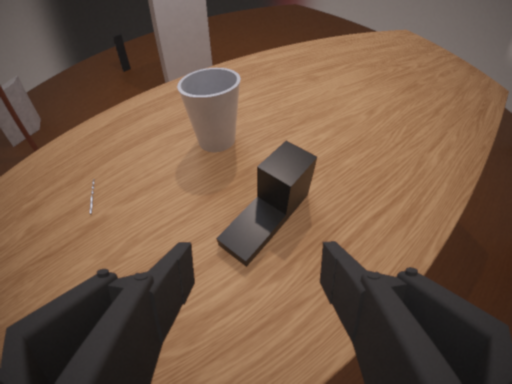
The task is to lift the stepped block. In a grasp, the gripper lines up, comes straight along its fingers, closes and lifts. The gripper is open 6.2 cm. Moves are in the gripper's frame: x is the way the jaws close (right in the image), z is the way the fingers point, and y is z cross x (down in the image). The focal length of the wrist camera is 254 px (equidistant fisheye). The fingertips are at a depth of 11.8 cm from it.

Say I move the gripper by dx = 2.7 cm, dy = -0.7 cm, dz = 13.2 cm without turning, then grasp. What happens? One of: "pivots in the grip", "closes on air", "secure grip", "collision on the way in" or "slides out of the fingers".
slides out of the fingers
